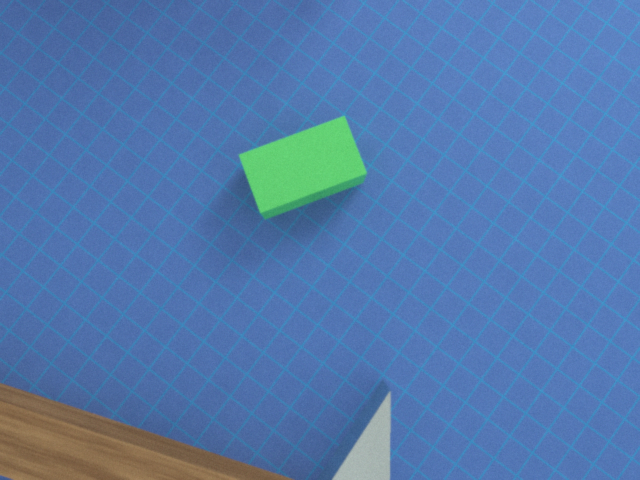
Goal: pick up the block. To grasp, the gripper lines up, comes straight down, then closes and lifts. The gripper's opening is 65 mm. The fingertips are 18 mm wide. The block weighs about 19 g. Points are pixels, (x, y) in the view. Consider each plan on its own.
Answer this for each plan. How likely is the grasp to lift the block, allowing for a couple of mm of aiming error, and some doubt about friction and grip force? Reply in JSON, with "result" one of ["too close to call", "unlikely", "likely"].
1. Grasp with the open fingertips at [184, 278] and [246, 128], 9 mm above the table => {"result": "unlikely"}
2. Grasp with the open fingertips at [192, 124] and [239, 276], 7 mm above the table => {"result": "unlikely"}
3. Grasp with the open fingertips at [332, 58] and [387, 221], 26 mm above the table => {"result": "unlikely"}
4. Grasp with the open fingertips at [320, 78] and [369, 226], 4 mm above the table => {"result": "likely"}
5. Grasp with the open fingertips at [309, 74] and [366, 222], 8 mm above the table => {"result": "likely"}
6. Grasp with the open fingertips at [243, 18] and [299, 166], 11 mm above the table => {"result": "unlikely"}
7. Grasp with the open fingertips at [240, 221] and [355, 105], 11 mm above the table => {"result": "likely"}
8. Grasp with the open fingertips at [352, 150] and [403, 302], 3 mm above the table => {"result": "unlikely"}
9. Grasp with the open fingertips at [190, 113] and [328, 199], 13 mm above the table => {"result": "too close to call"}
